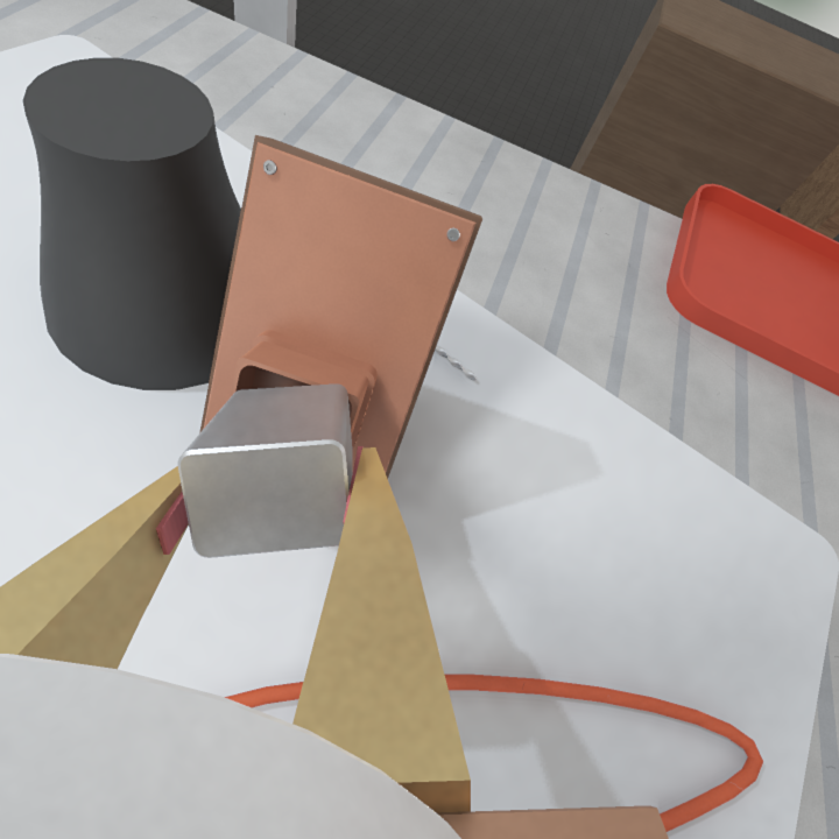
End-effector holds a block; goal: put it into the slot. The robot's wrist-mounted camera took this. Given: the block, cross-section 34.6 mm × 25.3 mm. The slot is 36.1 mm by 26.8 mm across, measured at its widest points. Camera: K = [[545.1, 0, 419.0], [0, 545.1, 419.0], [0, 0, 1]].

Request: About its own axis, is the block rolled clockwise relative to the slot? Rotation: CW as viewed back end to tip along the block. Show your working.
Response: Across its tip, its midline runs from (238, 430) to (348, 422)
Matched to the slot, that would run from (239, 411) to (345, 440)
So it's rolled about 21° anticlockwise
So: No
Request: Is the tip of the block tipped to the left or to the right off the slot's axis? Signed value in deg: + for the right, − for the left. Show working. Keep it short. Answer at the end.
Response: Tip at (293, 426)
50 mm back along its center line: (270, 494)
If it were straight, that would be at (230, 518)
The difference has a component of 40.9 px to the right
At about 4.39 px/mm, that's 40.9 / 4.39 = 9.3 mm
Its back end leans asin(9.3 / 50) = 11° that way, so its tip points to the left
So: -11
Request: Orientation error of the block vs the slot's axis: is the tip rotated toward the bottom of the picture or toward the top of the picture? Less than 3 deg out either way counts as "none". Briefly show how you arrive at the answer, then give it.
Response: Tip at (293, 426)
50 mm back along its center line: (270, 494)
If it were straight, that would be at (230, 518)
The difference has a component of 23.1 px toward the top of the picture
At about 3.86 px/mm, that's 23.1 / 3.86 = 6.0 mm
Its back end leans asin(6.0 / 50) = 7° that way, so its tip points toward the bottom of the picture
So: Down
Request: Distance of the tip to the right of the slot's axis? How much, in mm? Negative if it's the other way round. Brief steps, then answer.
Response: Tip at (293, 426), slot at (289, 418)
Gap along the axis ≈ 4.4 mm
Pushed straight in, it lands at (297, 420)
Its miss has a component of 8.5 px to the right
Scale that way ≈ 3.11 px/mm
Offset = 8.5 / 3.11 = 2.7 mm
So: 2.7
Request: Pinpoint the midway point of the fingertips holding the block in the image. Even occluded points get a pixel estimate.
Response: (287, 460)
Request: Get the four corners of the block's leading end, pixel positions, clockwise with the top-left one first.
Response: (233, 392), (344, 384), (350, 458), (243, 466)
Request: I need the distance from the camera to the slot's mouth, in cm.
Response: 17.7 cm
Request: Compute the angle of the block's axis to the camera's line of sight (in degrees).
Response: 18 deg
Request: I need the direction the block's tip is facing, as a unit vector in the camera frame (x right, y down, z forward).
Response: [-0.12, -0.29, 0.95]
